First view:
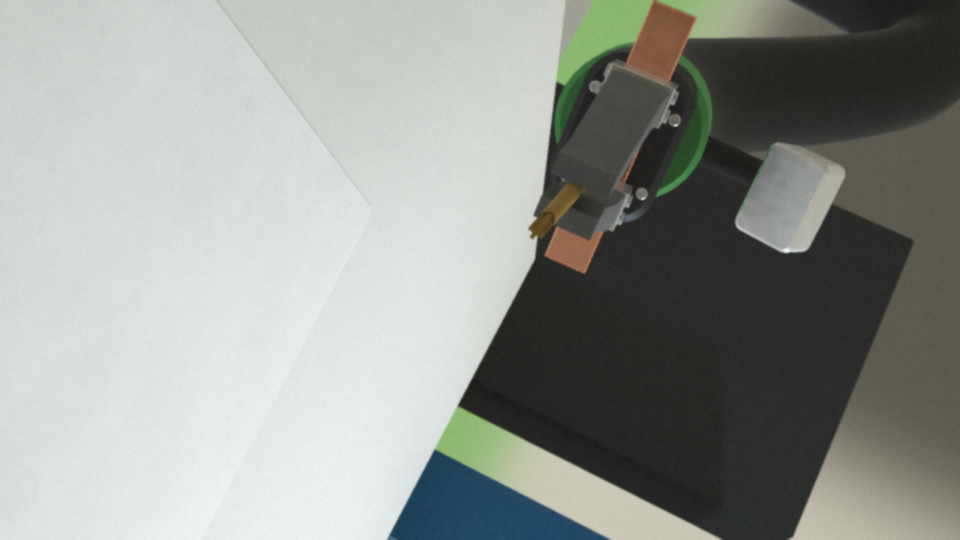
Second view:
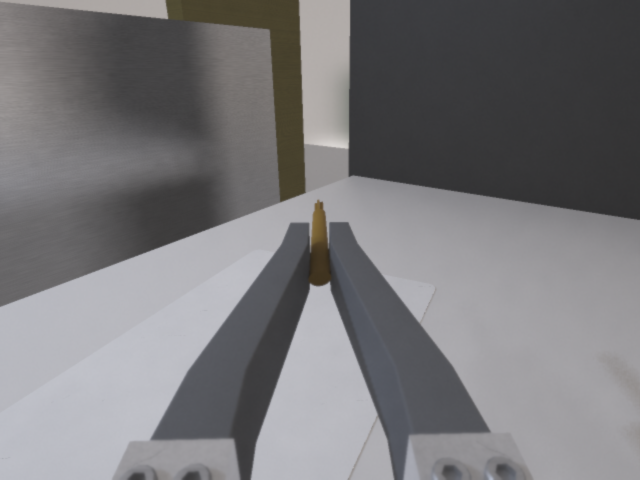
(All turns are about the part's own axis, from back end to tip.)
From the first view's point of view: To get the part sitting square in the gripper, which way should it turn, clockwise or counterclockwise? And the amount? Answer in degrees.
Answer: 13 degrees counterclockwise
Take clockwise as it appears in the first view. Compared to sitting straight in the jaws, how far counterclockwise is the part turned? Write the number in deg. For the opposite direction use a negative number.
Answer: -13
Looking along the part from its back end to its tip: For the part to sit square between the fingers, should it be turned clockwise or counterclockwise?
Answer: Clockwise
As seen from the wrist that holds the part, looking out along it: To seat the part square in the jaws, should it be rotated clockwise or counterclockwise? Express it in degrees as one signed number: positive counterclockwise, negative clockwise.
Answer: -13
